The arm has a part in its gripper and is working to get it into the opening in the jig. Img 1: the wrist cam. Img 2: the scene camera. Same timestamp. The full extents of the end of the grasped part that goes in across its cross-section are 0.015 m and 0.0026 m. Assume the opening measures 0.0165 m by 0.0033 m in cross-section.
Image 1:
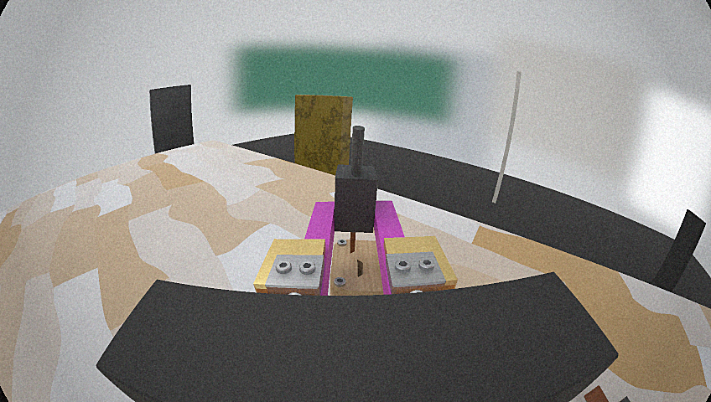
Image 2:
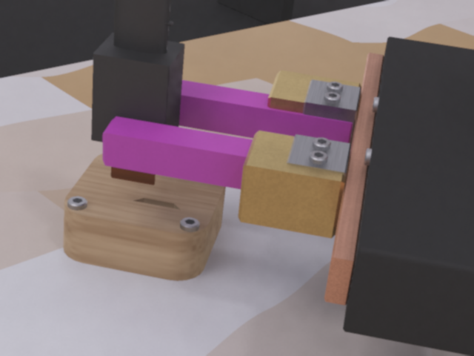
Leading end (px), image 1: [352, 246]
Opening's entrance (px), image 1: [360, 268]
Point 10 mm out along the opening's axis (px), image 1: [361, 254]
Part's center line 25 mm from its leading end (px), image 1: [354, 208]
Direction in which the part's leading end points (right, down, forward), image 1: [-0.05, 0.91, 0.41]
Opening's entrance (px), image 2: [157, 202]
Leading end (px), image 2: [133, 179]
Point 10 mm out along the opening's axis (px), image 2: [160, 176]
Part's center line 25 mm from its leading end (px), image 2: [137, 110]
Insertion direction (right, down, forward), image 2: [-0.11, 0.88, 0.46]
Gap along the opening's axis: 10 mm
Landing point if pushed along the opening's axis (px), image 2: [132, 206]
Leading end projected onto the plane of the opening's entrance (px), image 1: [351, 259]

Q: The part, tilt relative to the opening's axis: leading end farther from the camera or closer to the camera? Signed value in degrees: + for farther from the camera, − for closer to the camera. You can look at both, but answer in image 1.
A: 0

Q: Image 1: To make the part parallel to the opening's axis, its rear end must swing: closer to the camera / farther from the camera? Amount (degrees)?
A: 0 degrees

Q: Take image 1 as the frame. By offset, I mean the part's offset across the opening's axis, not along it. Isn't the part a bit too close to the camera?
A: No

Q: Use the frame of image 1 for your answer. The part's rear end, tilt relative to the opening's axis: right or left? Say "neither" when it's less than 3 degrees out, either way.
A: neither

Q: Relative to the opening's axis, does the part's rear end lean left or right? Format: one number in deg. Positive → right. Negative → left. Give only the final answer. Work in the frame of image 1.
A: -1
